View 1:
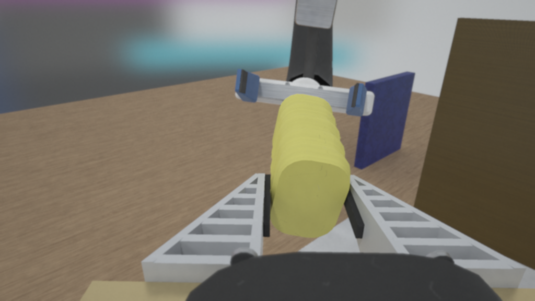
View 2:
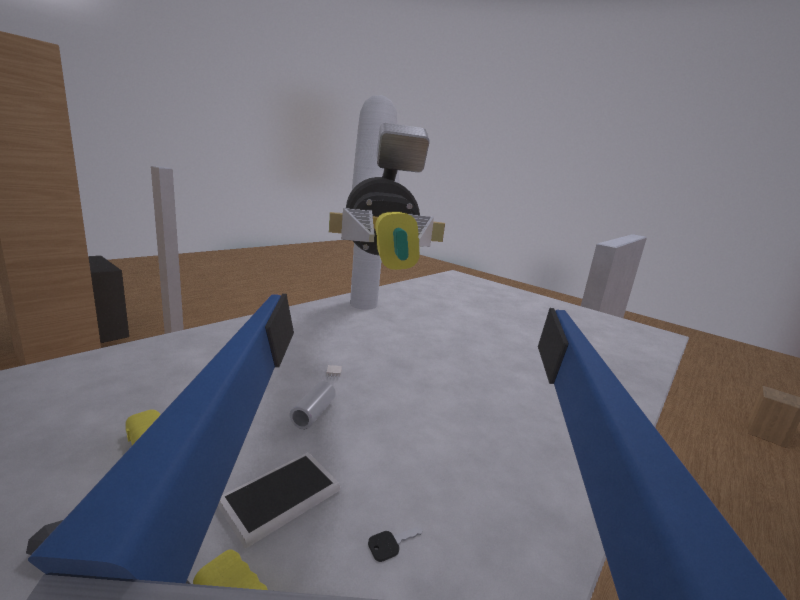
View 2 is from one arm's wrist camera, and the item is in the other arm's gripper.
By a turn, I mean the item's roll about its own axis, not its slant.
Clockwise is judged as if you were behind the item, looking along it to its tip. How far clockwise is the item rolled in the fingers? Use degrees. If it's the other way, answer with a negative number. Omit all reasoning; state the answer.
+10
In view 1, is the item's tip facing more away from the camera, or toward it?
Away
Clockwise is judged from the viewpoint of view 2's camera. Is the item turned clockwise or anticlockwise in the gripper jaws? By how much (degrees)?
10° anticlockwise
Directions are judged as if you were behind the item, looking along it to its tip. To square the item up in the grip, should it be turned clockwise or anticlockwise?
Anticlockwise
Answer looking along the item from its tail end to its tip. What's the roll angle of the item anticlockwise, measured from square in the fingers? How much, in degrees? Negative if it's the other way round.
-10
